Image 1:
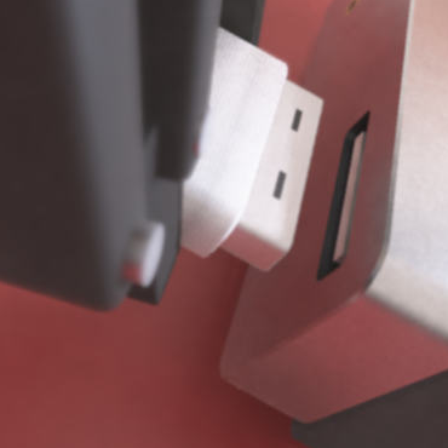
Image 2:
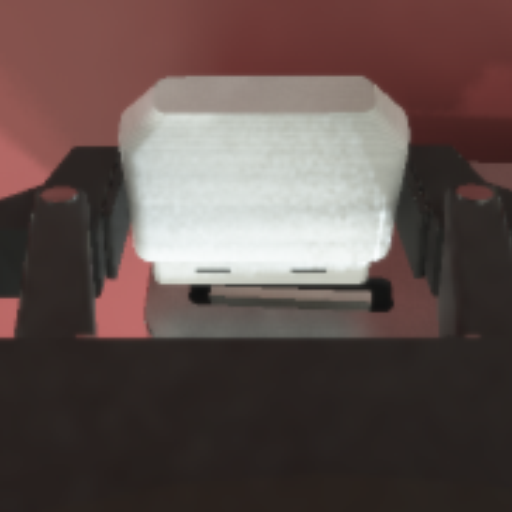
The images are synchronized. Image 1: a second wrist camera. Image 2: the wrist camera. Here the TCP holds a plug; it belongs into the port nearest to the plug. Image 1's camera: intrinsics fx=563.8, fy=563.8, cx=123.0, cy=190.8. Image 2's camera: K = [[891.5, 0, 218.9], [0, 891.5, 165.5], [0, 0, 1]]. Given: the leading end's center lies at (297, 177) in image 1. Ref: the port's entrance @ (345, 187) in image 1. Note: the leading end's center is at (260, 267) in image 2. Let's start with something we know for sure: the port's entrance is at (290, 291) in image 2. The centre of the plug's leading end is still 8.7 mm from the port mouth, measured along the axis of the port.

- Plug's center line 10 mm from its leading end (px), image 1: (238, 144)
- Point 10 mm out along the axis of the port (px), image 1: (289, 156)
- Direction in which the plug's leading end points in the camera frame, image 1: [0.87, 0.49, 0.01]
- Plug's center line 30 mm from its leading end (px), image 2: (263, 137)
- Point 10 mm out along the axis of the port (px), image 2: (292, 255)
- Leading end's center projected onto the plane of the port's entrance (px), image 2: (259, 297)
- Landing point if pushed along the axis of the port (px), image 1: (348, 205)

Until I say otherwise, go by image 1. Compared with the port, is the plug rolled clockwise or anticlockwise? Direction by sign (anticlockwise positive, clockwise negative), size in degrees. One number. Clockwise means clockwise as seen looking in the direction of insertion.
3

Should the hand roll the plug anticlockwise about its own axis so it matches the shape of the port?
No

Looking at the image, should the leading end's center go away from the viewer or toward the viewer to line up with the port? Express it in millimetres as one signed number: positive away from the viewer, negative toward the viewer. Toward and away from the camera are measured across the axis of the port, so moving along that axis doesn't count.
5.1

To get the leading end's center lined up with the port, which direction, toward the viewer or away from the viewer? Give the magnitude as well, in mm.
Away, 5.1 mm
